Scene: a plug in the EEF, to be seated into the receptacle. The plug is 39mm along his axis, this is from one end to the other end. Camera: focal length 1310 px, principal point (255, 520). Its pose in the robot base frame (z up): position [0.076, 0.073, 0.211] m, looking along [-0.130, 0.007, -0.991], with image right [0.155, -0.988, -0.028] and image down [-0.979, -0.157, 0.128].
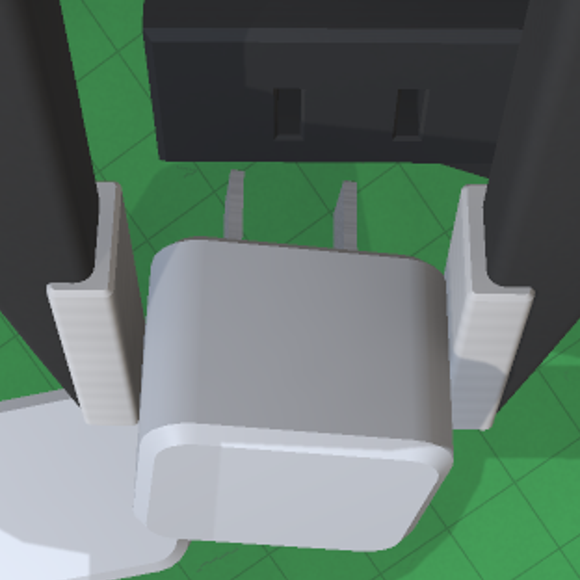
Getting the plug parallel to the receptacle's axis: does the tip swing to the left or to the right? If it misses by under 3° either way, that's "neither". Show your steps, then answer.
Tip at (289, 190)
30 mm back along its center line: (286, 425)
If it were straight, that would be at (286, 425)
The difference has a component of 0.1 px to the right
At about 9.54 px/mm, that's 0.1 / 9.54 = 0.0 mm
Its back end leans asin(0.0 / 30) = 0° that way
Answer: neither
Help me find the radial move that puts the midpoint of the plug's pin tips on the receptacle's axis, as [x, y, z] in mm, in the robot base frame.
[7.2, -5.2, 10.7]
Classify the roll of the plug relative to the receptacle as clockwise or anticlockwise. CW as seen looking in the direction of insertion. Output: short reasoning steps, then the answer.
Across its tip, its midline runs from (227, 184) to (351, 196)
Matched to the receptacle, that would run from (227, 190) to (352, 191)
So it's rolled about 8° clockwise
Answer: clockwise
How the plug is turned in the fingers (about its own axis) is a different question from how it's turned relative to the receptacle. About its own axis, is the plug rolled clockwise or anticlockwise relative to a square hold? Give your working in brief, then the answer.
Across its tip, its midline runs from (227, 184) to (351, 196)
Square in the fingers, that would run from (227, 190) to (352, 191)
So it's rolled about 8° clockwise
Answer: clockwise
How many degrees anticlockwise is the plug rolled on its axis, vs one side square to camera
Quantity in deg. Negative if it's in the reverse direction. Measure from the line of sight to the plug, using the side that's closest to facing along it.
-8
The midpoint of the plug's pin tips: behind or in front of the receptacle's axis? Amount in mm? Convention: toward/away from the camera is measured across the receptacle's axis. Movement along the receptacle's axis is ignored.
behind, 12.3 mm
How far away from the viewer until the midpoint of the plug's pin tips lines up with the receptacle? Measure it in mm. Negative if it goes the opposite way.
-12.3
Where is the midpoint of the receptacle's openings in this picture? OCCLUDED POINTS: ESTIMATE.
(349, 115)
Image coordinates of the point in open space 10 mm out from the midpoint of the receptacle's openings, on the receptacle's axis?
(350, 193)
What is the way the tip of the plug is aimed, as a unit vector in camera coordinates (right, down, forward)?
[0.02, -0.92, 0.39]
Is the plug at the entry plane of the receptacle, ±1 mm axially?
yes
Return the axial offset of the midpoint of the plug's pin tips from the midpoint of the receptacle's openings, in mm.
0.2 mm
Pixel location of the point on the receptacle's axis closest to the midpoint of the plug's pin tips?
(349, 116)
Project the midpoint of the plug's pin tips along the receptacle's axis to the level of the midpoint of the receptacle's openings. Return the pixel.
(289, 189)
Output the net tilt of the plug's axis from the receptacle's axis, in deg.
0°
